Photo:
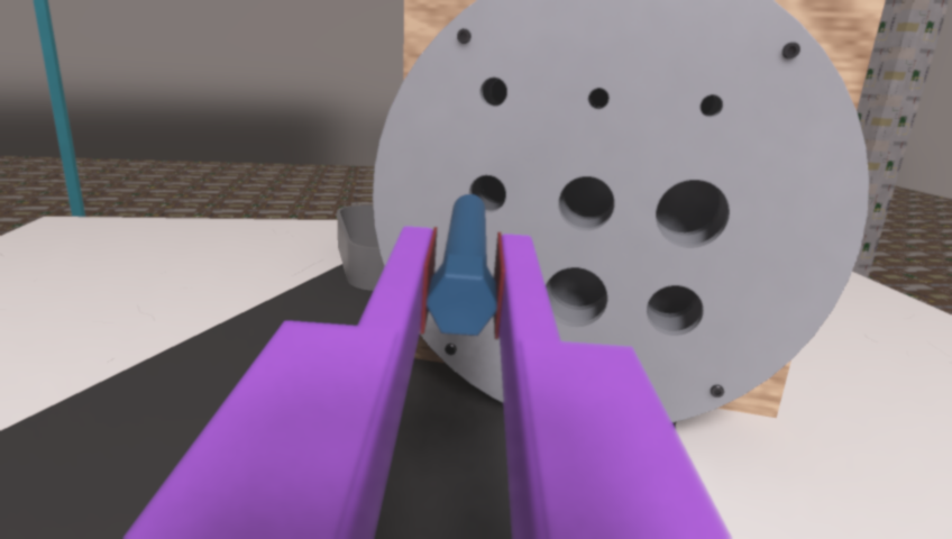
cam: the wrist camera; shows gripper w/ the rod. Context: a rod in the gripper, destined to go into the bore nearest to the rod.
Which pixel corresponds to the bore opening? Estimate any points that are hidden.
(487, 194)
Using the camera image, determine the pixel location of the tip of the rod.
(469, 209)
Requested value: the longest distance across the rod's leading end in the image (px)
29 px
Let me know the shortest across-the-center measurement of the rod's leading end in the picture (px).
28 px
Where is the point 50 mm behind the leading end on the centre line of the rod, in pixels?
(465, 251)
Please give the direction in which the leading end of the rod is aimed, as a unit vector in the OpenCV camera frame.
[0.01, -0.35, 0.94]
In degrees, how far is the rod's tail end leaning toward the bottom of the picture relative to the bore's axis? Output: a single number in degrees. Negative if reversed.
+2
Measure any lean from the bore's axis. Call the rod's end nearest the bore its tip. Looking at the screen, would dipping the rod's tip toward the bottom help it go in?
Yes
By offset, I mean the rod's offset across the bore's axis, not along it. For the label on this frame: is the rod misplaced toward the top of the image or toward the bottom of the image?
Bottom
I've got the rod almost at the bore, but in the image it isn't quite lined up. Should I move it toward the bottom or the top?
top
